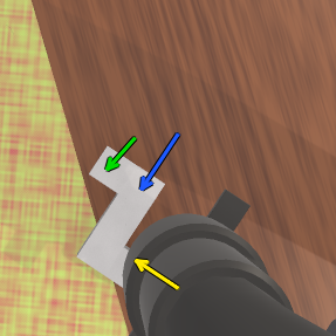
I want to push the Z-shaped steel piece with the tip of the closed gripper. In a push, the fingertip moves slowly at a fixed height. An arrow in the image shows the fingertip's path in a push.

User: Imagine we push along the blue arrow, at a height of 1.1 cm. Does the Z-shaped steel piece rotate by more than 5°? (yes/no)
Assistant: no
